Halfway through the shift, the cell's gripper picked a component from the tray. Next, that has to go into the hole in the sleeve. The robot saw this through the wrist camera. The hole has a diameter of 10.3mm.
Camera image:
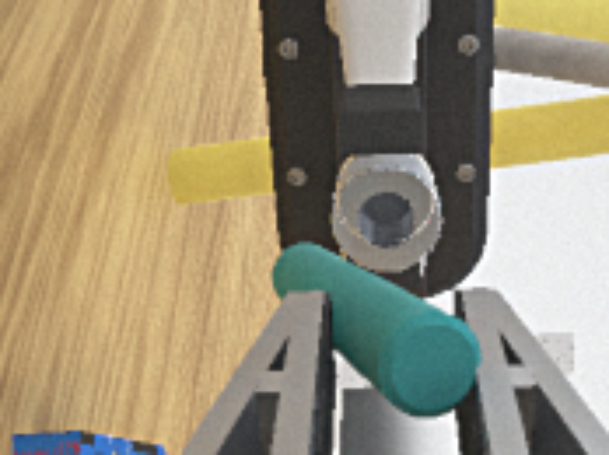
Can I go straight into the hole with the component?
Not yet. Tilt the component's rear end 15° left and 12° to the far side, pivoting on its tip. Shift the component 12.8 mm right and 1.7 mm to the near side. Then slide it straight in.
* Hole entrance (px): (386, 220)
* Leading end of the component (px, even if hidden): (303, 275)
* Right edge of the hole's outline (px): (415, 223)
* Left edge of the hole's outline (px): (358, 218)
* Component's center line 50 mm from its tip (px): (402, 345)
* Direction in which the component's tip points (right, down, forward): [-0.27, -0.28, 0.92]
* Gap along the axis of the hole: 28.1 mm
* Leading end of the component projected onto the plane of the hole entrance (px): (314, 223)
